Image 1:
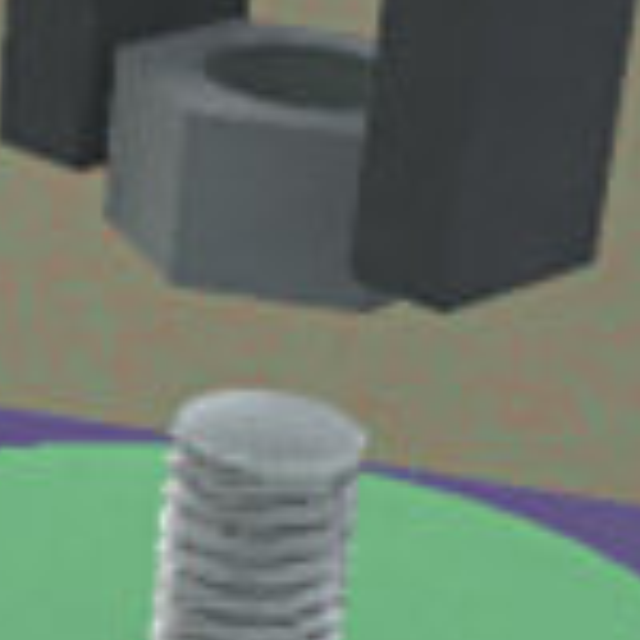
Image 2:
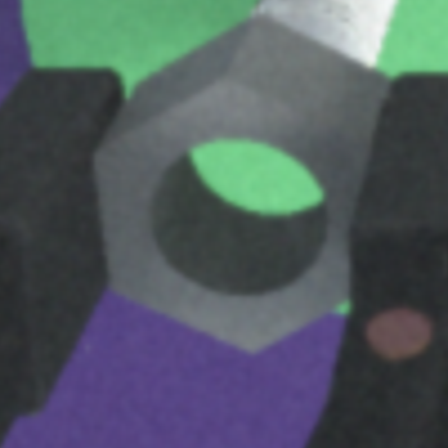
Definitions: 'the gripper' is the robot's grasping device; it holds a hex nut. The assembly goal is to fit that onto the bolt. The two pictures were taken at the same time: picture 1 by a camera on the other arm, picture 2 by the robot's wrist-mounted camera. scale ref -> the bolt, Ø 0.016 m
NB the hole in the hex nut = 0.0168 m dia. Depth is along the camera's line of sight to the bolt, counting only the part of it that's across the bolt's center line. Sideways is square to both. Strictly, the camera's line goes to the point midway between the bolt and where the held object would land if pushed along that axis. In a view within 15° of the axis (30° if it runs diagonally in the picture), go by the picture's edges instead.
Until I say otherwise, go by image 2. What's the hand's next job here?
It's lined up and straight, so slide it straight on.
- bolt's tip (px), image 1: (269, 425)
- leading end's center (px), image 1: (289, 247)
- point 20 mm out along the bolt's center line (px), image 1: (296, 183)
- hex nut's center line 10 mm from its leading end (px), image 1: (303, 122)
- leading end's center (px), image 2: (270, 141)
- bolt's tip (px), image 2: (300, 70)
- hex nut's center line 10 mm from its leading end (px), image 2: (247, 197)
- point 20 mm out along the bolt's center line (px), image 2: (259, 169)
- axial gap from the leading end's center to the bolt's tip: 14.9 mm
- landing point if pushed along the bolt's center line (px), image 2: (300, 70)
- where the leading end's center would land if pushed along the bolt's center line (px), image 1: (269, 425)
